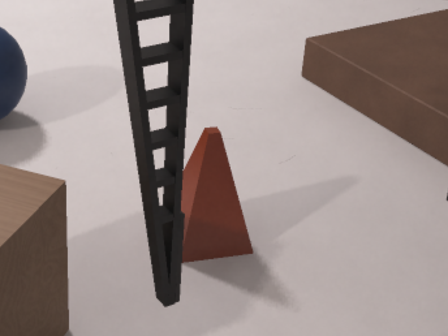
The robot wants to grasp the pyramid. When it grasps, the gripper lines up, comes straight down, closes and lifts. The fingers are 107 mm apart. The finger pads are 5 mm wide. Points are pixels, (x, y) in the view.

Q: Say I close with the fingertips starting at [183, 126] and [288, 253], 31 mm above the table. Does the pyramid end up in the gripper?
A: Yes.
